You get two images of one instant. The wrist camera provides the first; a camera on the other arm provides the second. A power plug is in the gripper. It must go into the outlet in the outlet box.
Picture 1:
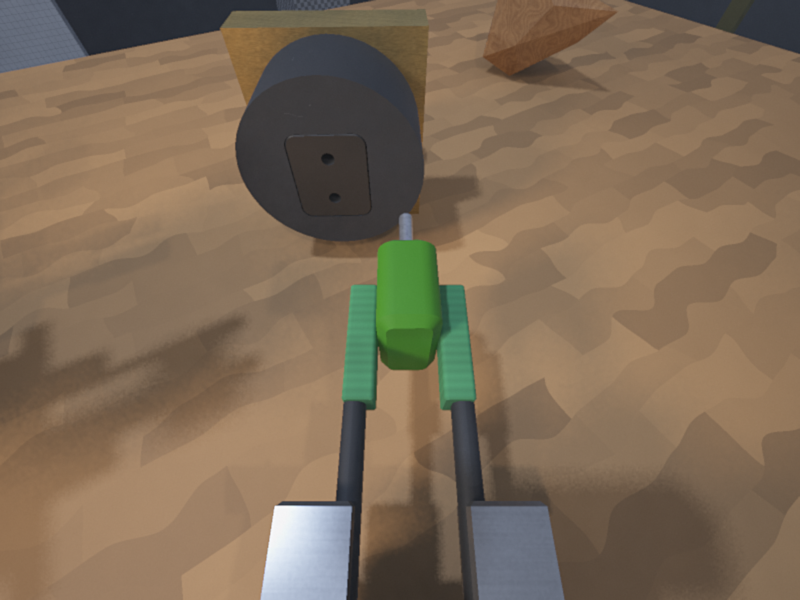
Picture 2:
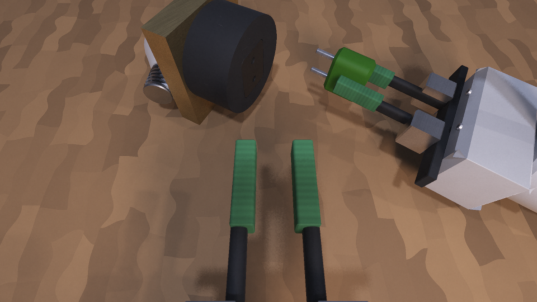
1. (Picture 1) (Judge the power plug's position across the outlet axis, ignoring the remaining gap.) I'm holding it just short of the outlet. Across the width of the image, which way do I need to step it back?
To the left.

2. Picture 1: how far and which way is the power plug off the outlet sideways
29.4 mm right

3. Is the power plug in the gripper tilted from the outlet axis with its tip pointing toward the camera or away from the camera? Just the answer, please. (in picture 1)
toward

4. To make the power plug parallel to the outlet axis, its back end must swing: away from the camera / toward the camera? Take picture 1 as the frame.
toward

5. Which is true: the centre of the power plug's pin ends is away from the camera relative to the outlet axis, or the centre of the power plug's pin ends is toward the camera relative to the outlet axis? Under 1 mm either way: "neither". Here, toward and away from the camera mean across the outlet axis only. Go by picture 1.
toward

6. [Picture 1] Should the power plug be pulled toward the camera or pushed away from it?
pushed
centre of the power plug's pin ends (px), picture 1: (405, 236)
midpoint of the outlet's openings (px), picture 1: (331, 179)
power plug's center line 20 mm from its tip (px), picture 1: (406, 282)
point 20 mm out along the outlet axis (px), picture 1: (327, 210)
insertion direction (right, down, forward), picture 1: [-0.03, -0.81, 0.59]
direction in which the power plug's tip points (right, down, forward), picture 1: [-0.01, -0.85, 0.52]
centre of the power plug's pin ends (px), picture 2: (313, 60)
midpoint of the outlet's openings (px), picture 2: (253, 70)
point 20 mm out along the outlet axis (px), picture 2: (276, 79)
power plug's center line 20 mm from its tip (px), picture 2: (336, 70)
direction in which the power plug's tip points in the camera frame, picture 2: [-0.87, -0.47, 0.17]
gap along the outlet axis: 3.82 cm
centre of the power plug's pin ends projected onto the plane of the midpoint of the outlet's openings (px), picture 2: (271, 44)
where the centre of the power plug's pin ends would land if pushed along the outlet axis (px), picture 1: (401, 172)

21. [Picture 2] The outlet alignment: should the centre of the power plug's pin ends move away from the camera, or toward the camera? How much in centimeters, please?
toward, 1.91 cm
